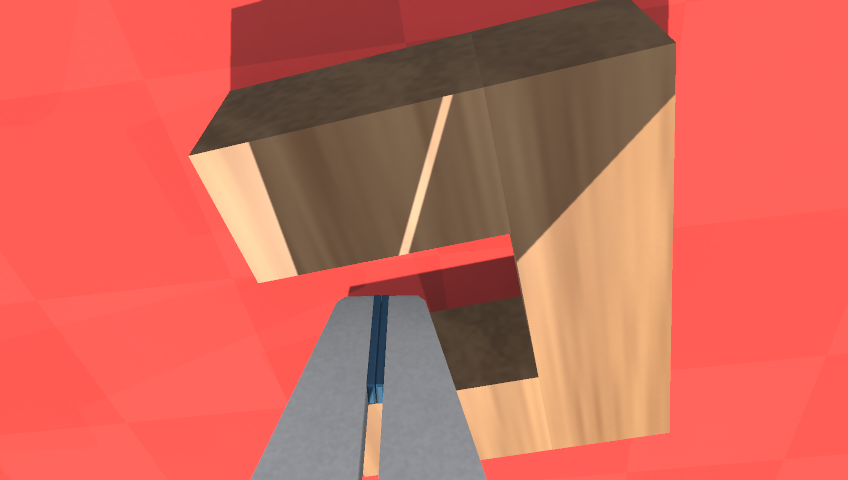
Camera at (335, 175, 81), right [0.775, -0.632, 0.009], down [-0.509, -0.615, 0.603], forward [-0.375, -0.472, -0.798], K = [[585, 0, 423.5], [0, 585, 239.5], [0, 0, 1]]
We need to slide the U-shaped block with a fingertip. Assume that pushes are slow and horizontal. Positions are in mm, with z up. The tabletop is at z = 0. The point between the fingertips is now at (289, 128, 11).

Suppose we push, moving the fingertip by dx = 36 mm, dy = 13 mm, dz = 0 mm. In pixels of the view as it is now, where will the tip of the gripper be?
(521, 114)

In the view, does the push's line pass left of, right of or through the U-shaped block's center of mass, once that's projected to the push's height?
Left of it

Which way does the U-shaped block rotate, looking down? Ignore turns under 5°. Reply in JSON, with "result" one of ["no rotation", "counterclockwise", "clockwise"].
{"result": "clockwise"}

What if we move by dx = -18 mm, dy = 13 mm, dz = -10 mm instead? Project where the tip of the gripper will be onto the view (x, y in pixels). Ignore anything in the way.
(259, 267)
